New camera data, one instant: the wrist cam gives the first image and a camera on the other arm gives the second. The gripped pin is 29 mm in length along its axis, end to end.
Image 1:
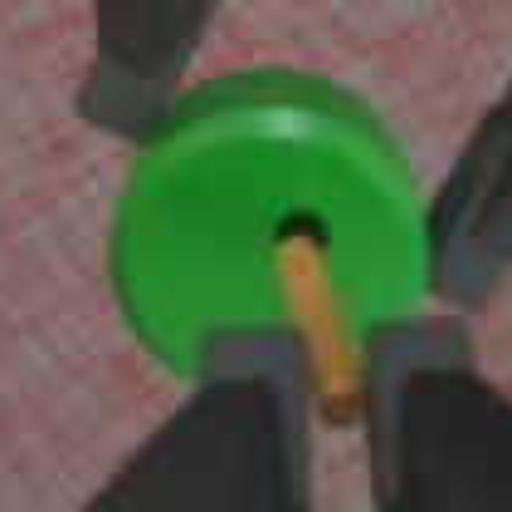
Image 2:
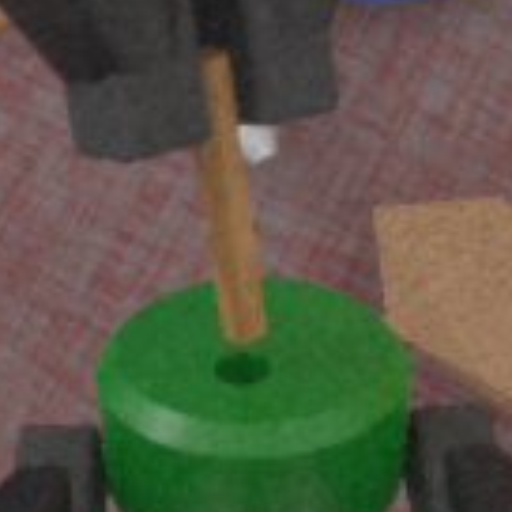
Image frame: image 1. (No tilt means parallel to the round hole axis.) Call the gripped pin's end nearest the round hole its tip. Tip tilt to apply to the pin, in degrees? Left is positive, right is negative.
-7°

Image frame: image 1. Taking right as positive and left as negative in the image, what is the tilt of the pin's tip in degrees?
-7°

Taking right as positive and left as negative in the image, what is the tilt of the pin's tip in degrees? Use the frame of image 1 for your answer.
-7°
